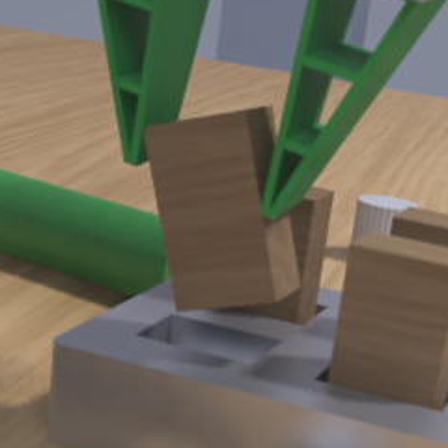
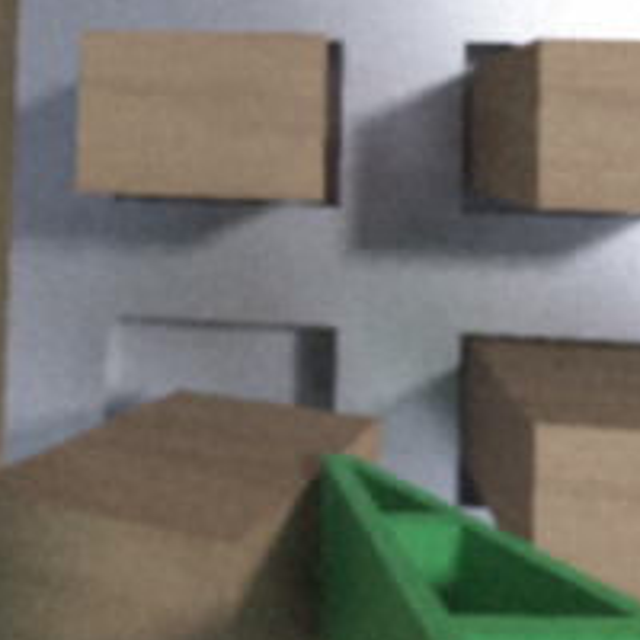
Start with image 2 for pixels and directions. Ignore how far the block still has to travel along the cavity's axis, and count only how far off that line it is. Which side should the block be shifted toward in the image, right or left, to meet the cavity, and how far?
Left, 7.6 mm

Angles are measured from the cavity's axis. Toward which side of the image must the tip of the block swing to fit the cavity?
Left

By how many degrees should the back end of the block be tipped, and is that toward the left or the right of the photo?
18.0°, toward the right.

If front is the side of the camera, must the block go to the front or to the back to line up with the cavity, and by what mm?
To the front, 2.5 mm.
